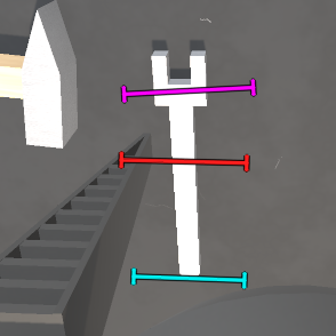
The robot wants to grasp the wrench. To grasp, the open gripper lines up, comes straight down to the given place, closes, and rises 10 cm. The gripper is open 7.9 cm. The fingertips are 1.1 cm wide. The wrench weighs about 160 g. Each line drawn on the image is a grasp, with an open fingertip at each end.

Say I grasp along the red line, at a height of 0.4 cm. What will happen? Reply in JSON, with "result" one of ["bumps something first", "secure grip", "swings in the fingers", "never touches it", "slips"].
{"result": "secure grip"}
